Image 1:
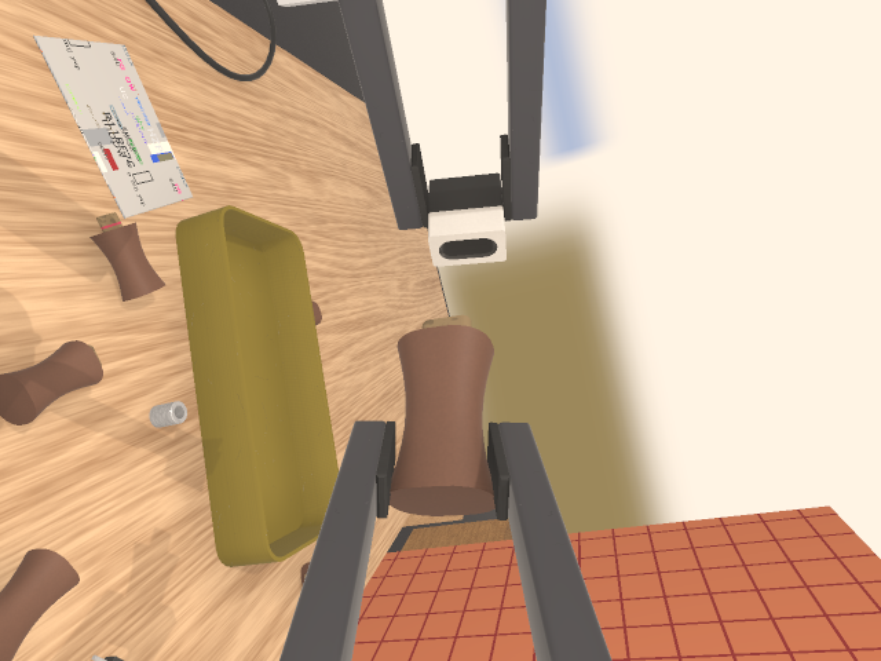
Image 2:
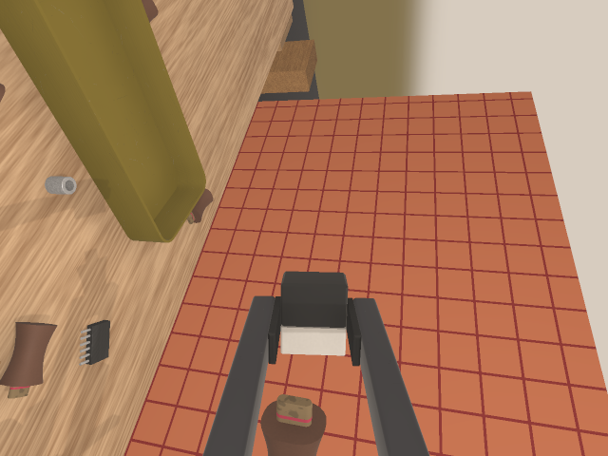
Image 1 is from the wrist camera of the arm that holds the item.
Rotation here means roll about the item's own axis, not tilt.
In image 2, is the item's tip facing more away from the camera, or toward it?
Toward
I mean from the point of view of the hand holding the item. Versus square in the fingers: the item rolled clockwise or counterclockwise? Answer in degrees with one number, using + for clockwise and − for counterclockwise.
-18
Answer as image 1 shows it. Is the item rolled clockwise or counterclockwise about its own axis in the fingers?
Counterclockwise
